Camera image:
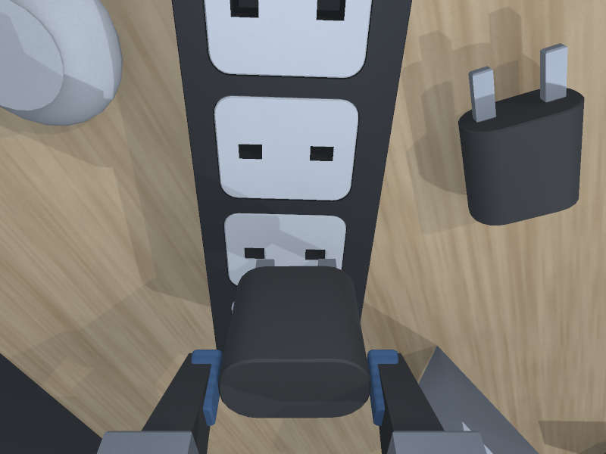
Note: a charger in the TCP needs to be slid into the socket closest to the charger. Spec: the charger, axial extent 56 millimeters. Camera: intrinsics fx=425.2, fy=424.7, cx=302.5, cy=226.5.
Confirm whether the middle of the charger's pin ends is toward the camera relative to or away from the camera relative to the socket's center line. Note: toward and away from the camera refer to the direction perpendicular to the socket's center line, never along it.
away
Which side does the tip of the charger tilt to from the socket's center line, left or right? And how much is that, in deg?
0°
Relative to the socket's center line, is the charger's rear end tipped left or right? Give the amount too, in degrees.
0°
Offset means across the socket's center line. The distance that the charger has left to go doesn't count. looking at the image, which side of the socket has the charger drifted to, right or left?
right
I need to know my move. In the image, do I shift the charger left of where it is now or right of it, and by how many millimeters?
Left of it, 4 mm
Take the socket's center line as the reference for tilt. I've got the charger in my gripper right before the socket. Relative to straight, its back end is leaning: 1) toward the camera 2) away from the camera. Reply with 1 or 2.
1
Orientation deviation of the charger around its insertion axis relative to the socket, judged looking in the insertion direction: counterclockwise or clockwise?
counterclockwise
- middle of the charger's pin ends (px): (296,262)
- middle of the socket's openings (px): (284,254)
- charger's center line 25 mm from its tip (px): (295,308)
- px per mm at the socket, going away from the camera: 2.2
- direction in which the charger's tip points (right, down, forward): [-0.01, -0.50, 0.86]
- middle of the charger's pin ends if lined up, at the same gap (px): (284,257)
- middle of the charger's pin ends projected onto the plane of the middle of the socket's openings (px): (296,259)
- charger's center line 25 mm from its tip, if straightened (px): (295,313)
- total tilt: 5°
